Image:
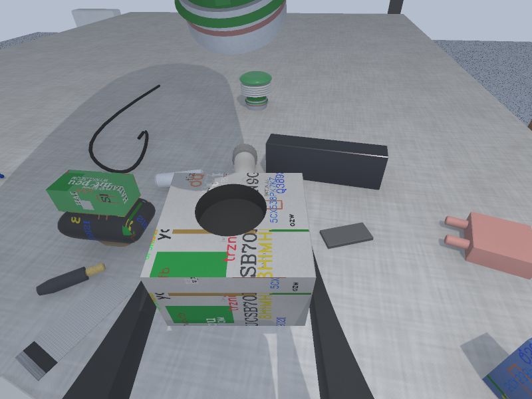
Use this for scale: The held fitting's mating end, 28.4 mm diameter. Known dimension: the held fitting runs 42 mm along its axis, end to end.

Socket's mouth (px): [231, 207]
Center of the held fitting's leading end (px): [238, 22]
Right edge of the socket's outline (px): [266, 204]
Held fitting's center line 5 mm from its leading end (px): [235, 5]
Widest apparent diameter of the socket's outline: 72 px
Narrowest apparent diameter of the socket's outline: 52 px
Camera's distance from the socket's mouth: 12.1 cm
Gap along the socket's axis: 62.4 mm
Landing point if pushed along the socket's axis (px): [247, 181]
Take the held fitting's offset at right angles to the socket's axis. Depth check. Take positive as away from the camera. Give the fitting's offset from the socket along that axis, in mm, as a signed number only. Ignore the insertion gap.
+14.9
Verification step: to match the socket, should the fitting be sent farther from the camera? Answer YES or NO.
NO
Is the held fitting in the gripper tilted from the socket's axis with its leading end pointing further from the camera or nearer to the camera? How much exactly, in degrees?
18 degrees further
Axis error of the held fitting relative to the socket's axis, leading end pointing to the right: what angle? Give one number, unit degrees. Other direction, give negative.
8
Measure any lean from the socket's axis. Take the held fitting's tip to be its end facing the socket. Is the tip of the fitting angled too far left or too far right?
Too far right
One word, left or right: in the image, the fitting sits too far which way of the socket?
right
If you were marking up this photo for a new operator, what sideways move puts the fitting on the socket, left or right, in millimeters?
Left, 7.9 mm
